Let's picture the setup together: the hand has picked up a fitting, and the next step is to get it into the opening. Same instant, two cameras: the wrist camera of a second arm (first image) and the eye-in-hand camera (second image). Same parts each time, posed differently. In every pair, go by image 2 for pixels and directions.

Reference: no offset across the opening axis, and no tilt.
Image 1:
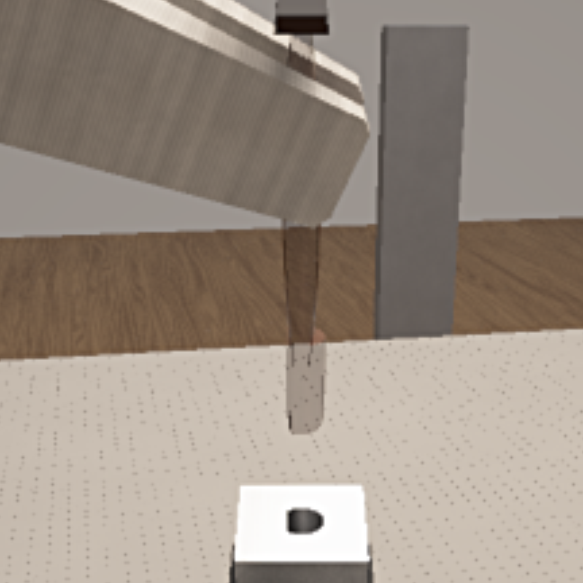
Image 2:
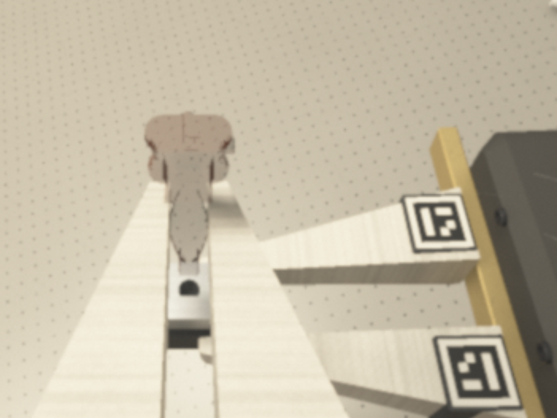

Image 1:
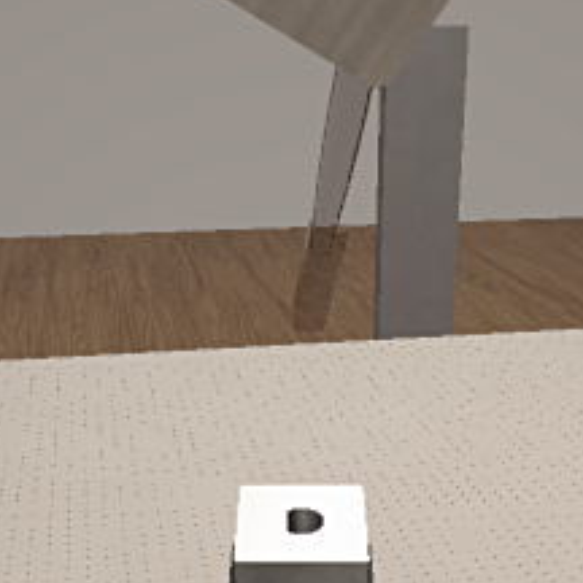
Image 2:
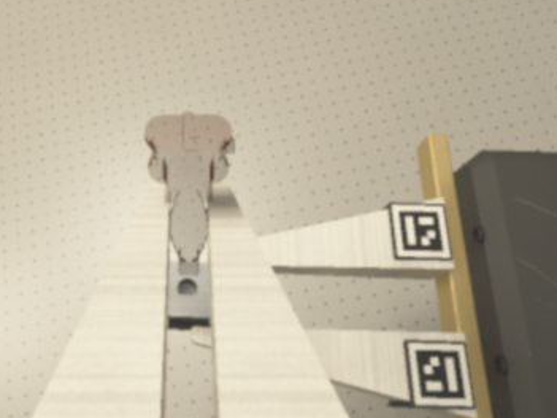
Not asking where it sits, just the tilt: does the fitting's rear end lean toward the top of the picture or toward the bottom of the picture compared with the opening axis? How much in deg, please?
11° up
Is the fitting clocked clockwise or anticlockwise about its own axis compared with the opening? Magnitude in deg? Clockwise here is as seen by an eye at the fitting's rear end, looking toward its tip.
1° anticlockwise
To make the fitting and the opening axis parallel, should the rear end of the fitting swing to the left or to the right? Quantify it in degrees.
5° right
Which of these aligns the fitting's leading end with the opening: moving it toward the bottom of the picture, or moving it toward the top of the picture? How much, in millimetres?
0 mm
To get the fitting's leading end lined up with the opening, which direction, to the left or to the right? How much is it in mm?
2 mm right
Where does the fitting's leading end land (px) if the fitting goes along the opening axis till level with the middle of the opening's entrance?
[181, 287]
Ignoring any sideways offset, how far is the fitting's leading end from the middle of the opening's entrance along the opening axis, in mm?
24 mm
